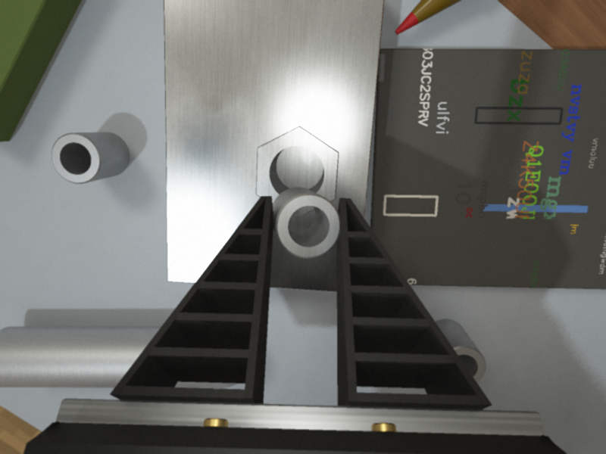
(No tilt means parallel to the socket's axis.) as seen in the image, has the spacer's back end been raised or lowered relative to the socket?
it's been raised.
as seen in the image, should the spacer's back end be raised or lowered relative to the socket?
it should be lowered.
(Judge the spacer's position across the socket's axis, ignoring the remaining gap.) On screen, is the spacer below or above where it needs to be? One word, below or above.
below
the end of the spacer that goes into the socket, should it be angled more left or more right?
right
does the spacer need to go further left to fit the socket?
yes
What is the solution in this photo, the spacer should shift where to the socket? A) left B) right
A
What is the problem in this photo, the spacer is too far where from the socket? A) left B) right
B
